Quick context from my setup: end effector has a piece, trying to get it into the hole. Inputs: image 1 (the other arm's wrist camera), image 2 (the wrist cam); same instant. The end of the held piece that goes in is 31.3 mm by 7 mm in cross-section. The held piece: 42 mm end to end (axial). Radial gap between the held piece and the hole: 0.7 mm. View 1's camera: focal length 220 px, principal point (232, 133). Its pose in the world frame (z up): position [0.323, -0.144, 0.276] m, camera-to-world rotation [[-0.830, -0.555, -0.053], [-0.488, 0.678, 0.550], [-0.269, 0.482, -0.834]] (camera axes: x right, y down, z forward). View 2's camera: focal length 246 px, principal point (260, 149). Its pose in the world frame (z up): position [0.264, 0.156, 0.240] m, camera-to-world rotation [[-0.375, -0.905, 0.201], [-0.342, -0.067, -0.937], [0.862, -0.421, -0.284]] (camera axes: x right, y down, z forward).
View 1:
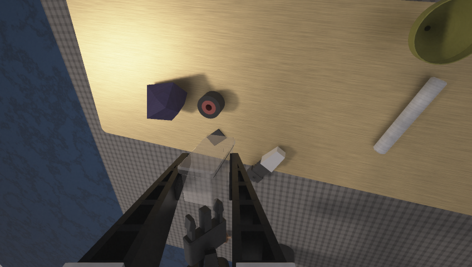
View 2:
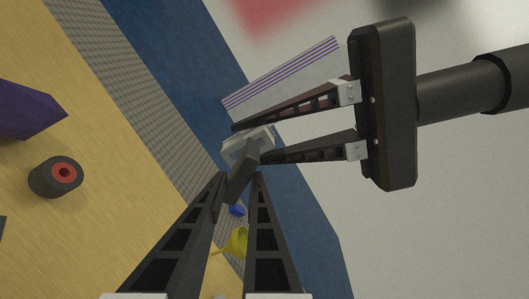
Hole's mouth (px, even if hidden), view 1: (211, 182)
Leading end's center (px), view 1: (204, 209)
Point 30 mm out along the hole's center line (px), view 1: (213, 215)
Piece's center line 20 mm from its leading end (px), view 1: (205, 229)
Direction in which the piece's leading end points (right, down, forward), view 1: [0.02, -0.91, -0.40]
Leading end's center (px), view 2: (244, 154)
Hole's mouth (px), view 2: (247, 149)
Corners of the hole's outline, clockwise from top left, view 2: (228, 155), (261, 136), (266, 144), (233, 162)
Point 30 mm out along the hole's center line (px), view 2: (244, 166)
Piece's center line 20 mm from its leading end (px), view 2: (242, 166)
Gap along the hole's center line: 23 mm
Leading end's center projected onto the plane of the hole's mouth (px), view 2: (246, 143)
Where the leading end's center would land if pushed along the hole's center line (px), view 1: (202, 182)
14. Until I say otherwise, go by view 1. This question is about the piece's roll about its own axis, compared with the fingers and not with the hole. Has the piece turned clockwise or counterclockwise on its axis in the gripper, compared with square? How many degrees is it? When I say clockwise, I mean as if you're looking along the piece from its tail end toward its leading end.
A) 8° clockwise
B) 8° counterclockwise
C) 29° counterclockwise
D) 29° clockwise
D
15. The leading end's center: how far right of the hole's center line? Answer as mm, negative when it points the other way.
-6
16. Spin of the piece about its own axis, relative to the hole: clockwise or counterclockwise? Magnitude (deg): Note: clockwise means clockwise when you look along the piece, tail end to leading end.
Counterclockwise, 31°
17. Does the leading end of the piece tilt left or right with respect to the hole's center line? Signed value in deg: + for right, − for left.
2
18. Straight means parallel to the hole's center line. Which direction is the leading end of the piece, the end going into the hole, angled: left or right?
right
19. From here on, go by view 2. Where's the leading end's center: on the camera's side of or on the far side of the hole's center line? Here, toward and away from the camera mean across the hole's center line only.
Camera's side
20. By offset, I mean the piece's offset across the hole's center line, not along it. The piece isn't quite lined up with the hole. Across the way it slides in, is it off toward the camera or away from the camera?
toward
